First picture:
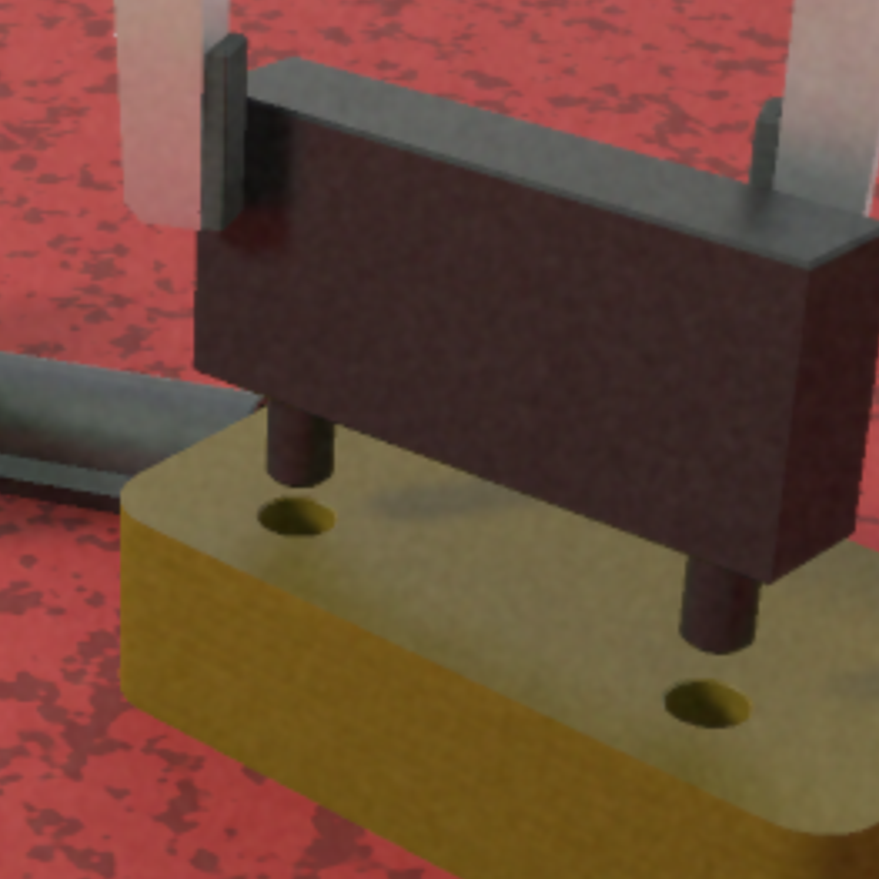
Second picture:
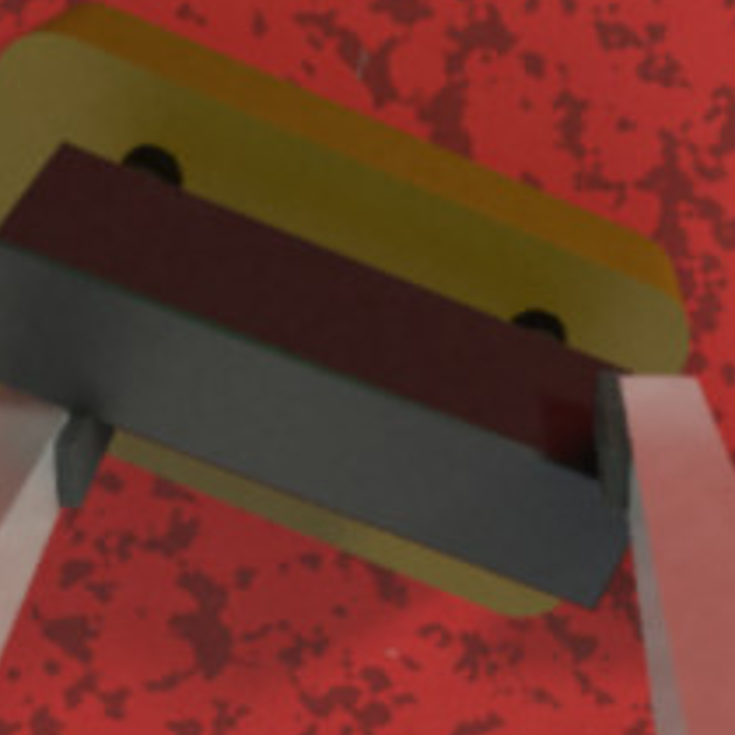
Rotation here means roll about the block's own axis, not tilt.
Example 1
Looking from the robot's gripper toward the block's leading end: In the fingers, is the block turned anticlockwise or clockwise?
clockwise
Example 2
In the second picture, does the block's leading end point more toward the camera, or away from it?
away
